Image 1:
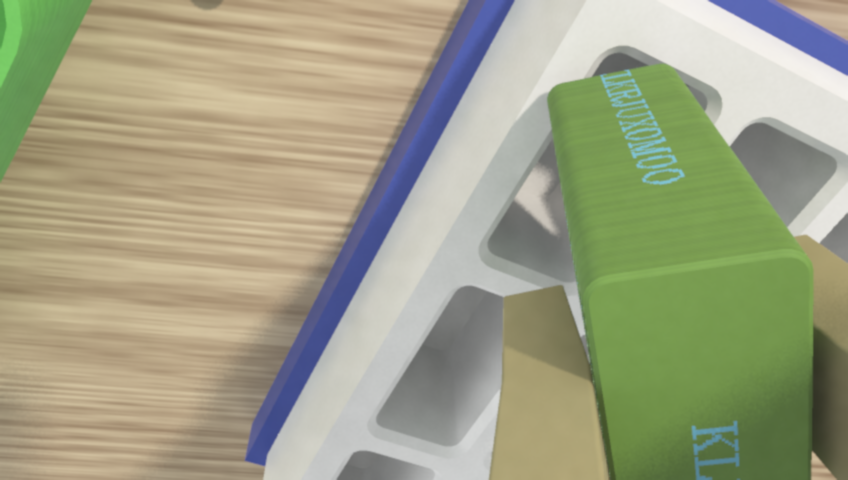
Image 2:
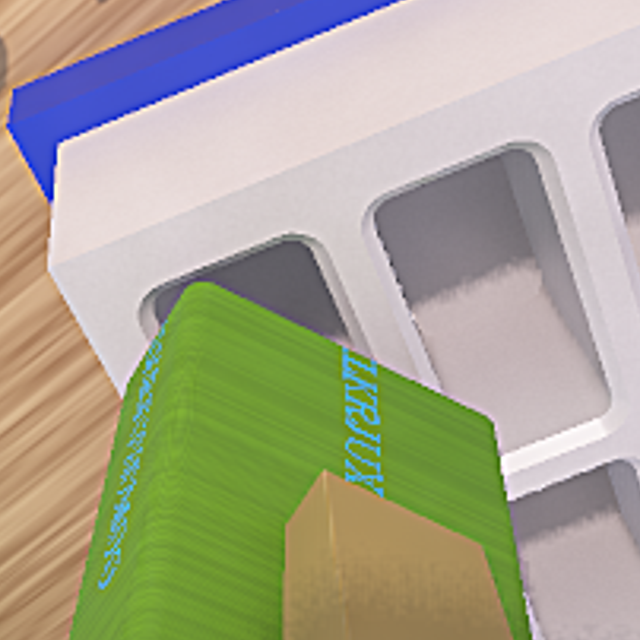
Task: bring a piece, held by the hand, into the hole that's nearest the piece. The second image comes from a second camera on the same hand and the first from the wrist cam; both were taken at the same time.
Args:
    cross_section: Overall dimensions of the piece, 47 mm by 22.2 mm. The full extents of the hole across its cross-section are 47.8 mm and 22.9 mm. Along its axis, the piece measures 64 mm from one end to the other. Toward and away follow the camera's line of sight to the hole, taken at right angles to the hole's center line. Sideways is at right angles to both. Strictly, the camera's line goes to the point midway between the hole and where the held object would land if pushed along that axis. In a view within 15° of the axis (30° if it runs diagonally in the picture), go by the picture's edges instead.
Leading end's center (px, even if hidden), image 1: (623, 194)
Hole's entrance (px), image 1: (593, 183)
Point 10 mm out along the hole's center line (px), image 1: (605, 211)
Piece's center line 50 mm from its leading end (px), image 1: (680, 362)
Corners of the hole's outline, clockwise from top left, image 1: (613, 50), (718, 102), (577, 292), (482, 255)
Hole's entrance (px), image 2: (291, 407)
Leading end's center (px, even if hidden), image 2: (311, 407)
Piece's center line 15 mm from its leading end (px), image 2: (310, 480)
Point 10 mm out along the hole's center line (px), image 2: (300, 450)
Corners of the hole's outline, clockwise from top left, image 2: (144, 305), (306, 239), (420, 497), (278, 552)
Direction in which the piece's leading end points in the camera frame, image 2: [0.01, -0.51, 0.86]
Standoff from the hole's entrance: 5.8 mm
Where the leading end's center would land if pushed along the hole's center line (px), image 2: (306, 383)
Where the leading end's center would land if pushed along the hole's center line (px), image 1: (615, 178)

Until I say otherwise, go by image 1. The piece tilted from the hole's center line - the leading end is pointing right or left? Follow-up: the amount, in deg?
Right, 4°

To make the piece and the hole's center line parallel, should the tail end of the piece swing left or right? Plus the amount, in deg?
Right, 4°

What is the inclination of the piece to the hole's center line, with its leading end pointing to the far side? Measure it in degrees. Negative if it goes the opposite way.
8

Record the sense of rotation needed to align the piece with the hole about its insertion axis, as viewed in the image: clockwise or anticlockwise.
clockwise

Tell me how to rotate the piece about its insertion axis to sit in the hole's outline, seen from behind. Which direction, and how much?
Clockwise, 39 degrees
